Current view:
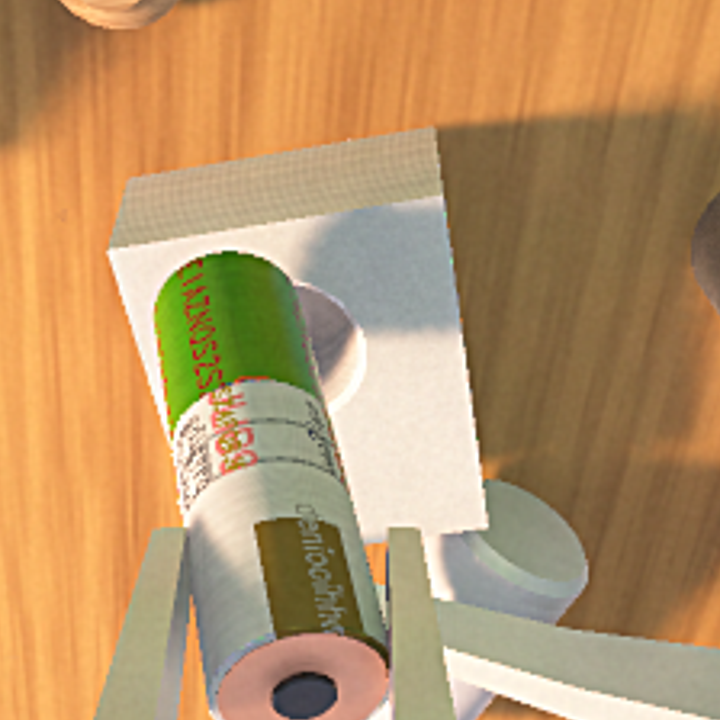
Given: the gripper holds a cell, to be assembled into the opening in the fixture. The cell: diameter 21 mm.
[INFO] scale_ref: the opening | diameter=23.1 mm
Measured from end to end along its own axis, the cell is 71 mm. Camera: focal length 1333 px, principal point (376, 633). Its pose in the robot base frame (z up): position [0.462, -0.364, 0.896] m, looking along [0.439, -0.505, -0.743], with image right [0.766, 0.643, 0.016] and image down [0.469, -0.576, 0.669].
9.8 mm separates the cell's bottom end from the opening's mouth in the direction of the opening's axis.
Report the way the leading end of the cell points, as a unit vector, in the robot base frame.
[-0.21, -0.02, -0.98]
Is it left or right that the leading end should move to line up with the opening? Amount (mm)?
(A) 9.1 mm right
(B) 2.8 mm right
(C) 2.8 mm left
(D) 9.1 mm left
A
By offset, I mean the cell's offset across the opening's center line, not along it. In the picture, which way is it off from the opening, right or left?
left
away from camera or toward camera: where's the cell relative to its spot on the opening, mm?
toward camera, 11.3 mm
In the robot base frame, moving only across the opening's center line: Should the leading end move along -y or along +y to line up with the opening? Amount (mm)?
-y, 4.9 mm
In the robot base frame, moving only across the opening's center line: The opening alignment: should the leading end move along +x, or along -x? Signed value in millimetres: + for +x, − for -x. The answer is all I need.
13.7
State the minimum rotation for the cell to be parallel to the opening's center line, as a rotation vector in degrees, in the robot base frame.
[1, -12, 0]
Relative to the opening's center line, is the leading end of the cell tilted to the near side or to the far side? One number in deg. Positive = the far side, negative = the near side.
-6
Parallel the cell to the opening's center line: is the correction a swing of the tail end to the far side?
no
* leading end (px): (227, 313)
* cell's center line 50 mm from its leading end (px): (277, 562)
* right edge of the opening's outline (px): (358, 364)
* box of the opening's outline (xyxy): [210, 287, 358, 419]
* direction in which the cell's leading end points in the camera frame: [-0.19, -0.74, 0.64]
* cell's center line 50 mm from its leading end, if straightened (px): (198, 527)
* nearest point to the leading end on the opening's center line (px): (282, 389)
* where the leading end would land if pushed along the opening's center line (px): (231, 281)
